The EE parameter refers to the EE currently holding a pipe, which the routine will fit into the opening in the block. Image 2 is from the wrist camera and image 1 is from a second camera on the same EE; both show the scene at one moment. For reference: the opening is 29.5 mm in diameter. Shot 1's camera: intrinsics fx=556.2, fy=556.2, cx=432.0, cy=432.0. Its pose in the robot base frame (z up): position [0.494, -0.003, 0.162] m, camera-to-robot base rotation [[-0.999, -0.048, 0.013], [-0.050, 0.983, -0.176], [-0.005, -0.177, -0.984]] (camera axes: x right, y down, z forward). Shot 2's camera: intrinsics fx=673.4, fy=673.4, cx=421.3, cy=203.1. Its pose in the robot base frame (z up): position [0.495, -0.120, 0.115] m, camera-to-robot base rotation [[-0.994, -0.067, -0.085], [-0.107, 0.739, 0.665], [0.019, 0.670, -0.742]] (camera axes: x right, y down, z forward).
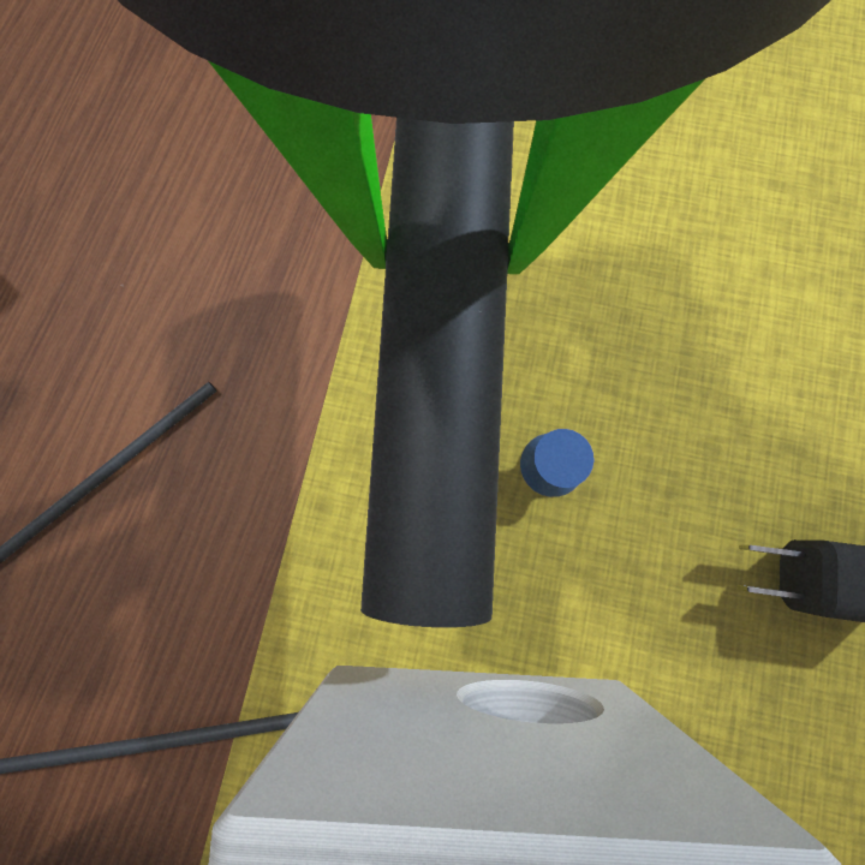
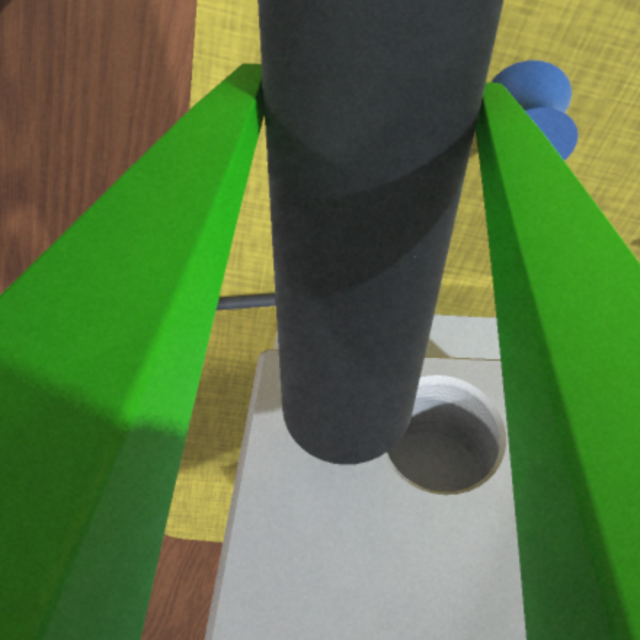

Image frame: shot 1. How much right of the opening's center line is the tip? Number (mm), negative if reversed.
-23.4

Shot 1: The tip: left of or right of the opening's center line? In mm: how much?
Left, 23.4 mm

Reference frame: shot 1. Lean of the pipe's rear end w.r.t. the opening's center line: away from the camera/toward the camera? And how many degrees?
Toward, 3.1°

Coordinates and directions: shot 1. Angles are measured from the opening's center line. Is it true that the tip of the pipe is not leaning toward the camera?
Yes

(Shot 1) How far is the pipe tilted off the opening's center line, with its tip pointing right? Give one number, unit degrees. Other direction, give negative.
-0.8

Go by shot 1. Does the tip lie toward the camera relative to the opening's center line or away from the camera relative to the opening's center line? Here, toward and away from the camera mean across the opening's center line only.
Toward
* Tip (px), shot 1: x=426, y=612
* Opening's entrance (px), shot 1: x=528, y=699
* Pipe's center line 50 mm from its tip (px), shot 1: x=439, y=392
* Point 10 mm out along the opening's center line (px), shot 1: x=529, y=651
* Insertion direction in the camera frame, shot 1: [-0.05, 0.98, -0.18]
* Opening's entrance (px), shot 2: x=442, y=431
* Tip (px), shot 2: x=348, y=401
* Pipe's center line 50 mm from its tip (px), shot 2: x=360, y=257
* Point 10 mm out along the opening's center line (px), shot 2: x=447, y=409
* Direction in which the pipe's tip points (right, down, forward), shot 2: [-0.12, 0.70, 0.70]
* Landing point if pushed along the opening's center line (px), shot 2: x=345, y=441
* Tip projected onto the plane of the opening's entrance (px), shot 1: x=422, y=698
